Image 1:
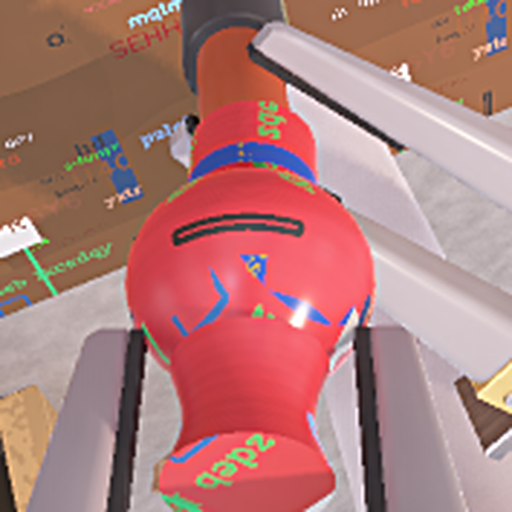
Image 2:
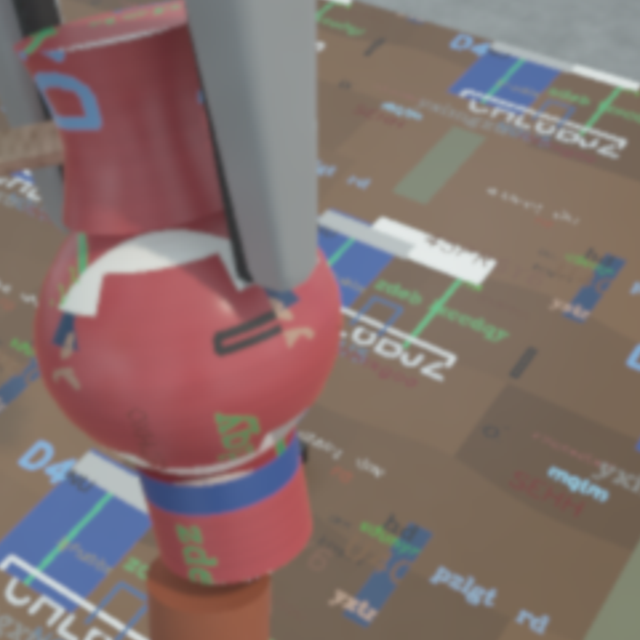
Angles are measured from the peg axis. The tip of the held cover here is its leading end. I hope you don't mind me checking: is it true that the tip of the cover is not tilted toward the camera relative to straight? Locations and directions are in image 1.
No

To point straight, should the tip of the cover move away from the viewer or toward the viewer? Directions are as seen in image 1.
away

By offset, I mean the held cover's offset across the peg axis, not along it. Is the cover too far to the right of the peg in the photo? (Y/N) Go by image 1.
Y

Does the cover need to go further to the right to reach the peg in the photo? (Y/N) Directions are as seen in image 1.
N

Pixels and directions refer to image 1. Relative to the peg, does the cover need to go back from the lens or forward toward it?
Back from the lens, 4.5 mm.

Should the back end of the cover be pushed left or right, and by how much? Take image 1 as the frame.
Right, 6°

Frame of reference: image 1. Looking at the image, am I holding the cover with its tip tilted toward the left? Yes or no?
No
